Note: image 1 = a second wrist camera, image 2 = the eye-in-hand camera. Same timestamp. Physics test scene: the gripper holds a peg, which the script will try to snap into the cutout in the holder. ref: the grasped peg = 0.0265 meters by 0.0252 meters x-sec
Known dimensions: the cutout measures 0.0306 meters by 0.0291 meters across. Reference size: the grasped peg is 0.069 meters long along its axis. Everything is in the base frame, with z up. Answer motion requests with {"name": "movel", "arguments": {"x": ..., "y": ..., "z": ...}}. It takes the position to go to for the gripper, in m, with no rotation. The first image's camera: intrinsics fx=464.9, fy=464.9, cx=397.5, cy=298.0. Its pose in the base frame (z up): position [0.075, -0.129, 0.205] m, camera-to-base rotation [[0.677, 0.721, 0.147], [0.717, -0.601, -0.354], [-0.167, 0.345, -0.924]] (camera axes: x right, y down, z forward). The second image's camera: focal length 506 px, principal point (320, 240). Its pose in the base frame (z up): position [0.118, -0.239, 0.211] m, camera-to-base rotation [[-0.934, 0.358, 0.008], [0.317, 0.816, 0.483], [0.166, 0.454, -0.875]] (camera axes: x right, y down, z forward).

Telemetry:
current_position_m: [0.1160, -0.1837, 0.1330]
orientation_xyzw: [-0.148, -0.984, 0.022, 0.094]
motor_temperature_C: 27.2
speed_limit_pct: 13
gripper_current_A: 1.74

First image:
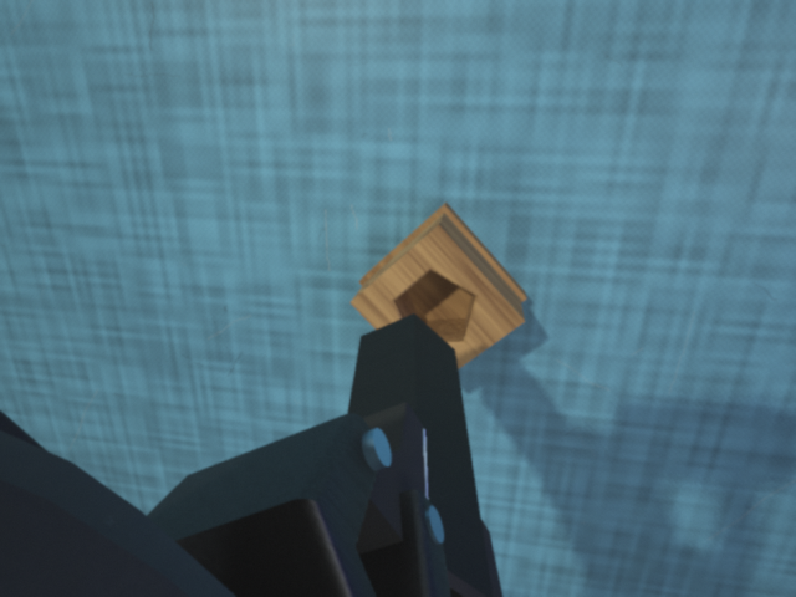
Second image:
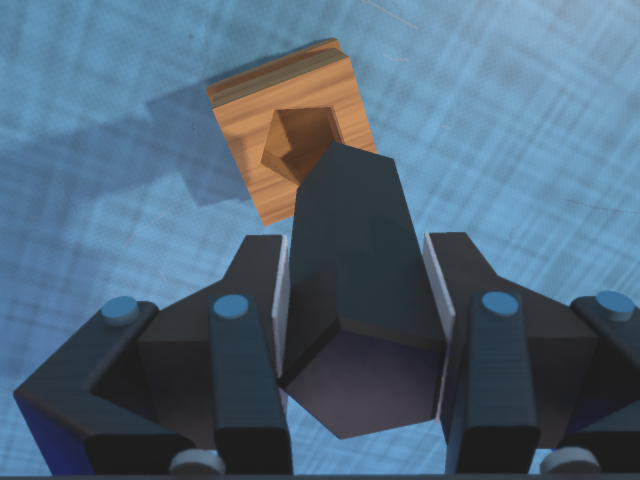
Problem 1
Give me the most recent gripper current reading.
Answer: 1.74 A

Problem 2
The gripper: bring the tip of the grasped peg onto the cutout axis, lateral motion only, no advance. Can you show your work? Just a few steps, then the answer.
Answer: Now at [0.1160, -0.1837, 0.1330]
Move by [0.0064, 0.0000, 0.0000]
x: 0.1160 + 0.0064 = 0.1224
y: -0.1837 + 0.0000 = -0.1837
z: 0.1330 + 0.0000 = 0.1330
Answer: {"name": "movel", "arguments": {"x": 0.1224, "y": -0.1837, "z": 0.1330}}
